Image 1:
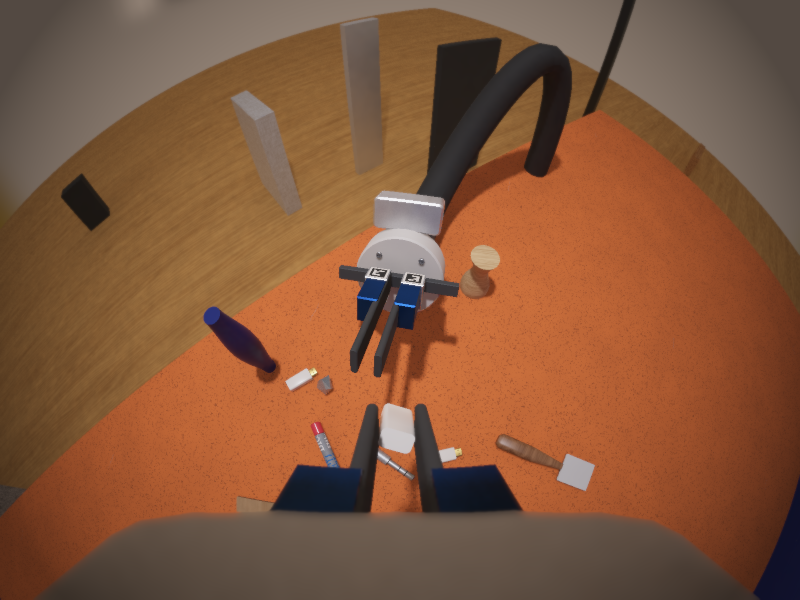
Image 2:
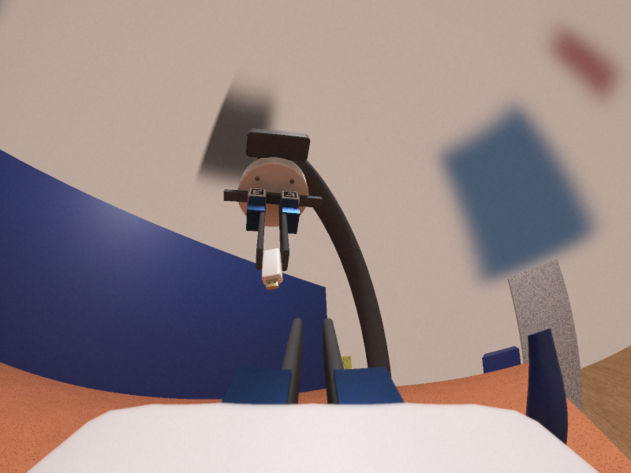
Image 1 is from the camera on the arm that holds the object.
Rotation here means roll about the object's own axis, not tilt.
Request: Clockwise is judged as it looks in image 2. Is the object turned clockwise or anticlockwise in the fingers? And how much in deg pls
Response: anticlockwise, 18°
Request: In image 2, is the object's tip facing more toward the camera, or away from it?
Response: toward
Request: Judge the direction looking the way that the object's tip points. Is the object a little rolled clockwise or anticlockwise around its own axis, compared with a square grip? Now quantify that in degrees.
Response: clockwise, 18°
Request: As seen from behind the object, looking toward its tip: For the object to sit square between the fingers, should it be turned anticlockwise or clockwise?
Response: anticlockwise
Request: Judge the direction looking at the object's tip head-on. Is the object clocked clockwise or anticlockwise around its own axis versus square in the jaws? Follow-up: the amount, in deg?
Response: anticlockwise, 18°
